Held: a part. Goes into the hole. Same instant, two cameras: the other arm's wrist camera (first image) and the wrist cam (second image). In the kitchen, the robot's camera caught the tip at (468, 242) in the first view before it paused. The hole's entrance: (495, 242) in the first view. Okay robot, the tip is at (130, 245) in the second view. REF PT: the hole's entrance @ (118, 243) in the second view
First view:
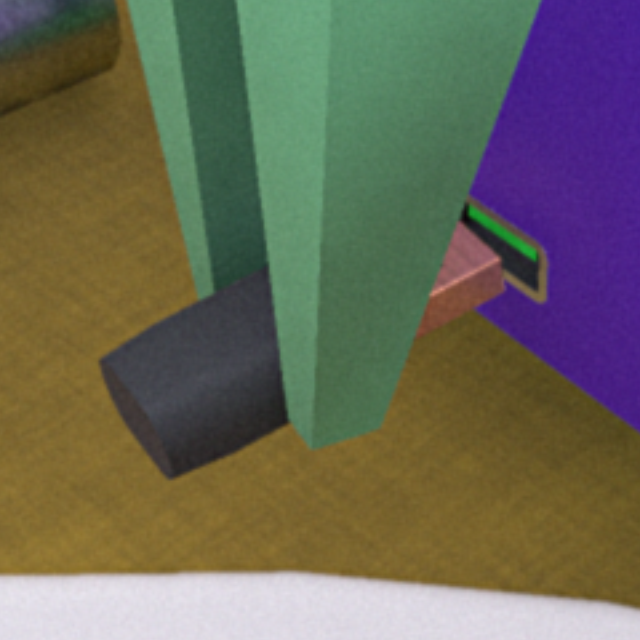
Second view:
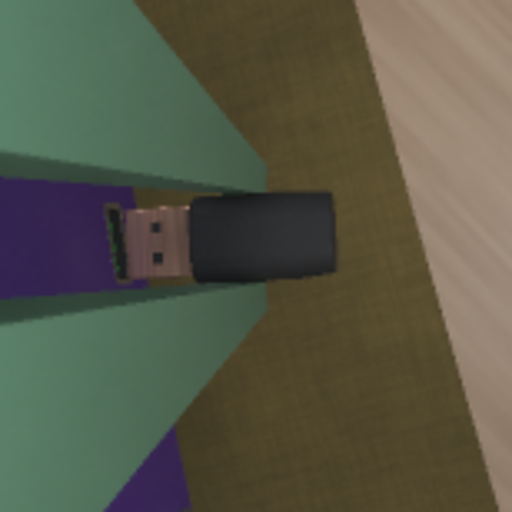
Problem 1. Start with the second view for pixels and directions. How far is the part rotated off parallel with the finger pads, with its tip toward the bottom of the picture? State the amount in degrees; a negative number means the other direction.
3
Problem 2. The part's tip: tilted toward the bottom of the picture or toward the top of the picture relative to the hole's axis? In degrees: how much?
Up, 8°
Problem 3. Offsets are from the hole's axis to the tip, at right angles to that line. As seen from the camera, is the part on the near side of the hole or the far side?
near
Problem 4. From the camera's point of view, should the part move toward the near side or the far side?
Toward the far side.
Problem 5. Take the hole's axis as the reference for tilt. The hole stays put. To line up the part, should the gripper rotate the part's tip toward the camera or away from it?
Rotate the tip 6° away from the camera.
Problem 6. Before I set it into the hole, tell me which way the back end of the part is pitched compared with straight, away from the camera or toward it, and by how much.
Away from the camera by 6°
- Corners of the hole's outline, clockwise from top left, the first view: (453, 192), (540, 252), (539, 294), (454, 233)
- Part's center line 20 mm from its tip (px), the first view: (290, 336)
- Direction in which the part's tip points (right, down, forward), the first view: [0.84, -0.43, 0.32]
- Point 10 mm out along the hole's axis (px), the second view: (168, 233)
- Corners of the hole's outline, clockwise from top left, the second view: (106, 208), (119, 209), (129, 278), (117, 278)
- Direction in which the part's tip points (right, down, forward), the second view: [-1.00, 0.06, -0.03]
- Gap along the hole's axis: 3 mm
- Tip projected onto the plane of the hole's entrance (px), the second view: (116, 248)
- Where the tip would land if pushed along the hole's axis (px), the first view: (490, 231)
